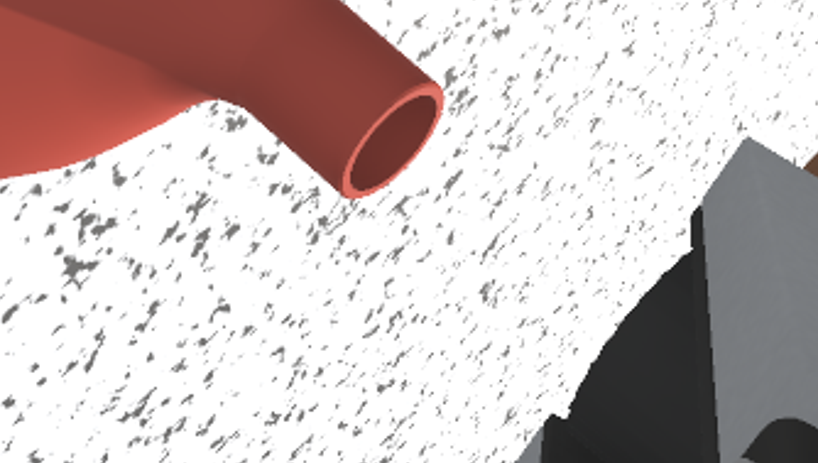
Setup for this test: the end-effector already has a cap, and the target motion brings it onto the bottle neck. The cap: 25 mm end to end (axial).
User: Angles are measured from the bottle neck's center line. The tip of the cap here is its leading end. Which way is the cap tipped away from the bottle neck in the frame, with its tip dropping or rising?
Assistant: dropping

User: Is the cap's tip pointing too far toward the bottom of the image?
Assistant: Yes

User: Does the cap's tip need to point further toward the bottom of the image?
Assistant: No

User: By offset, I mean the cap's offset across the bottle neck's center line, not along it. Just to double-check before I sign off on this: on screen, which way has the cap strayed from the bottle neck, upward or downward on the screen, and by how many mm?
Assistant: Upward, 2 mm
